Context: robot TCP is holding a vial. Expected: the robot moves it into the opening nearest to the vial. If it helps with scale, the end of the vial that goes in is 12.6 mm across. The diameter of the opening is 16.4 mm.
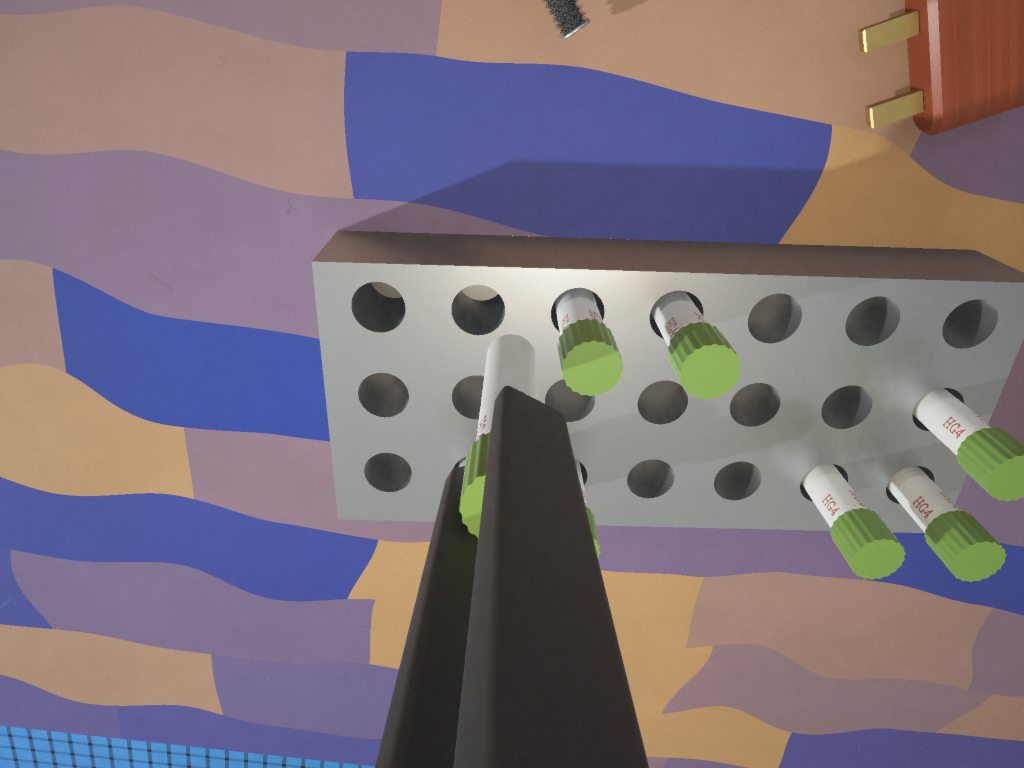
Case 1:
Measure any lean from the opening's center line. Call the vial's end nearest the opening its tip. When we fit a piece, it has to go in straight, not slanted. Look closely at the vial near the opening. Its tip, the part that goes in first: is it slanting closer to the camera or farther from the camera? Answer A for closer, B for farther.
B
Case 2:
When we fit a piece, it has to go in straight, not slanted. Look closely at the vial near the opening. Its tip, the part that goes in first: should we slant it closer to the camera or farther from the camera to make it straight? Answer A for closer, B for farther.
A
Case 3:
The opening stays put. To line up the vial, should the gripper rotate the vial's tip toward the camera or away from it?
Rotate the tip 3° toward the camera.
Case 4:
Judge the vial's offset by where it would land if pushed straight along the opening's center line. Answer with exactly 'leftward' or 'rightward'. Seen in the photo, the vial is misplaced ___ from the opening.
rightward
